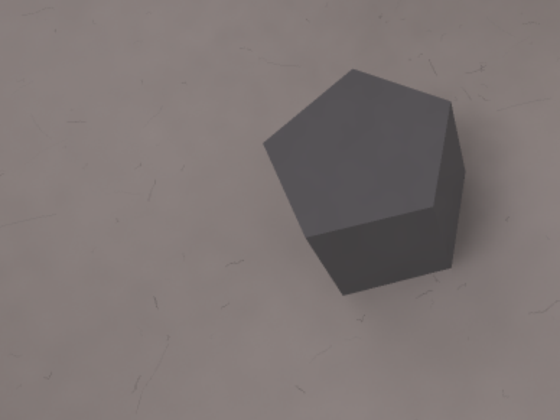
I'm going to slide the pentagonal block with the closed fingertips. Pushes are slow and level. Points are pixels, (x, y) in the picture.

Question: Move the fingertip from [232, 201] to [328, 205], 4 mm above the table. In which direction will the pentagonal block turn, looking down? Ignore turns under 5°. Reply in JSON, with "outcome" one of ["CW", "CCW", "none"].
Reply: {"outcome": "none"}
